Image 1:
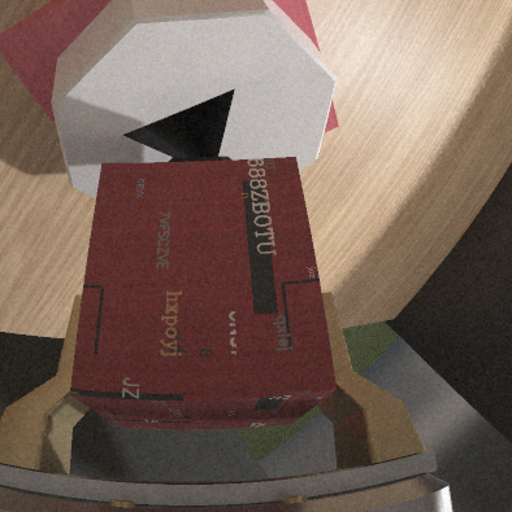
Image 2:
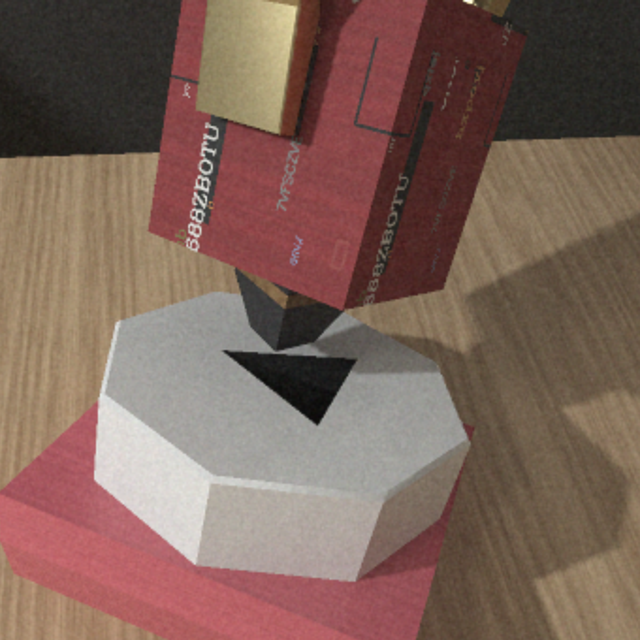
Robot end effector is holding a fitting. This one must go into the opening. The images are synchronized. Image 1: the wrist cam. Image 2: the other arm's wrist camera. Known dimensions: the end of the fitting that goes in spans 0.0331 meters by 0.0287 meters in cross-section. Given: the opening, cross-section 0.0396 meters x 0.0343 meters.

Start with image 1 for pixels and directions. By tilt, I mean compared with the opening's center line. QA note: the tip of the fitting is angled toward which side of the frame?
Right
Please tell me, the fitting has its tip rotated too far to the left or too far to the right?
Too far to the right.
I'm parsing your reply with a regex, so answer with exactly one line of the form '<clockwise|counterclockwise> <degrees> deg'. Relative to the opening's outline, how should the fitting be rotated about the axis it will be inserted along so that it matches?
counterclockwise 19.0 deg
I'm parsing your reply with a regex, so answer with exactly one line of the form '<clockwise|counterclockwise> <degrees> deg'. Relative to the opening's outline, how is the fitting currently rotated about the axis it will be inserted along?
clockwise 19.0 deg
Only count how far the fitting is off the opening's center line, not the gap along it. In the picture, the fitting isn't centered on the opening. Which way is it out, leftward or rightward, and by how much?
Rightward, 1 mm
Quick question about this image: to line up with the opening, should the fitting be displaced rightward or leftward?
It should be displaced leftward.
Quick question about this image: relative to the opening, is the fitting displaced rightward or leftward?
It's displaced rightward.
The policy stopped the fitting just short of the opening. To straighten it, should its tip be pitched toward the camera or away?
Its tip should be pitched away from the camera.
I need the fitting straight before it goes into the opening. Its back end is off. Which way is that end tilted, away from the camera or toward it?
Away from the camera.
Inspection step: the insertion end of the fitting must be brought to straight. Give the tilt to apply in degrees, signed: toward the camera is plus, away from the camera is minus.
-3.2°
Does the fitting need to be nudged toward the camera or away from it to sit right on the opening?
Toward it
